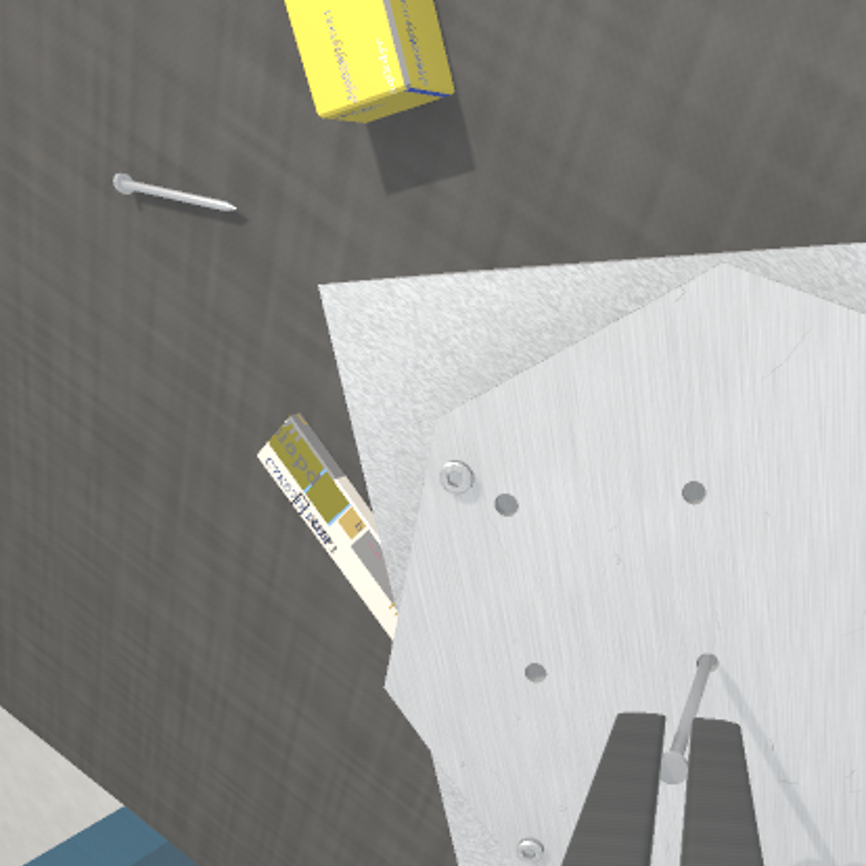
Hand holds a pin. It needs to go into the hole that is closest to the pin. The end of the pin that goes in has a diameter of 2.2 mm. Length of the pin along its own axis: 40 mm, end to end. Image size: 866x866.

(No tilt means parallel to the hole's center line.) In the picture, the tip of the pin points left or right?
right
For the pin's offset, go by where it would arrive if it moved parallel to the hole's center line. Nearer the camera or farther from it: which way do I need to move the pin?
Farther from it.
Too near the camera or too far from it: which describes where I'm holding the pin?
Too near the camera.
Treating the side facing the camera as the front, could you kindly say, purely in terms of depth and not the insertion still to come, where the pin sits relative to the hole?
In front of it
